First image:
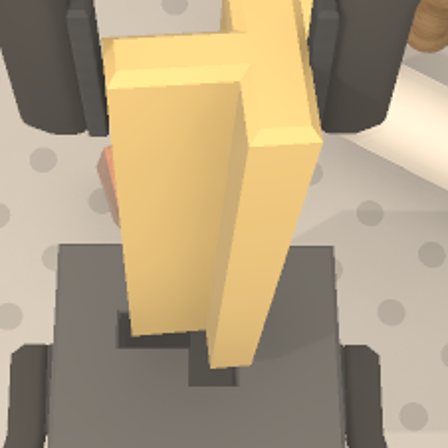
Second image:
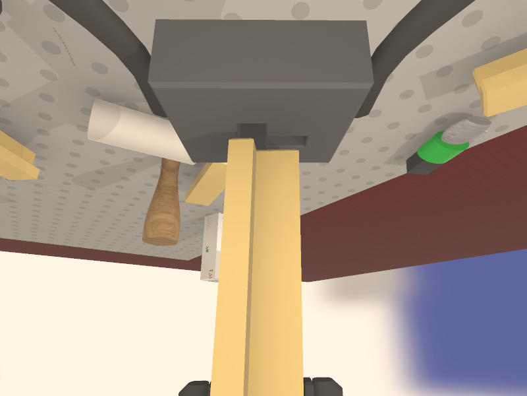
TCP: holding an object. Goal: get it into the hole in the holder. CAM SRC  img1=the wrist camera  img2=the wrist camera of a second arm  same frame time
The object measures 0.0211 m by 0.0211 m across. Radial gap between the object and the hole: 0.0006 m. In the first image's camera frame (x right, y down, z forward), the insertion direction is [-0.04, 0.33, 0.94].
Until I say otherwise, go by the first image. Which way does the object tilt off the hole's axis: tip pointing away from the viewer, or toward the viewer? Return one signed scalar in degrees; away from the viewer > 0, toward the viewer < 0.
4
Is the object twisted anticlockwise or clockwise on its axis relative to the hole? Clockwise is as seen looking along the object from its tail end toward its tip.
anticlockwise
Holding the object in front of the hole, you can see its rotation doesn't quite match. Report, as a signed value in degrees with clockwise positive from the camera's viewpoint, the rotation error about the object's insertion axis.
-6 degrees
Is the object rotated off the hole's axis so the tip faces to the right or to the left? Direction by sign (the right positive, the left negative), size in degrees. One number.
-1
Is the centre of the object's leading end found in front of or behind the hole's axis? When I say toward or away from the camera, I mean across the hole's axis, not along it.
behind
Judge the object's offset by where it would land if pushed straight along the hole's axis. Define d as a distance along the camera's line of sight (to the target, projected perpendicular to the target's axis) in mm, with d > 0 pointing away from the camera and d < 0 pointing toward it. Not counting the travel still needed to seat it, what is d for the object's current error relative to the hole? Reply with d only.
0.7
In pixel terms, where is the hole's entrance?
(177, 329)
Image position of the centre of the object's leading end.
(187, 318)
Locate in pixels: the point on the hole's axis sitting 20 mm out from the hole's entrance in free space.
(176, 282)
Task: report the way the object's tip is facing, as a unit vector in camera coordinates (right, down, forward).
[-0.07, 0.27, 0.96]
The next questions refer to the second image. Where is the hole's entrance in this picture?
(272, 141)
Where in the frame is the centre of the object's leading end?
(266, 152)
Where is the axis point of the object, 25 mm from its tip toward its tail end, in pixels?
(265, 225)
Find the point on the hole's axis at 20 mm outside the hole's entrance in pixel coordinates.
(272, 199)
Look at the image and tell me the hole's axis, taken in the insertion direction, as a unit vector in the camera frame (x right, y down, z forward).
[0.00, -0.96, 0.28]
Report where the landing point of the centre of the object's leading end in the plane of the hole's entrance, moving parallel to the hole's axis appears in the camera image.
(266, 142)
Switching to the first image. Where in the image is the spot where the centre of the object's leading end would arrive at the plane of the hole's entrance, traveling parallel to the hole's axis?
(187, 325)
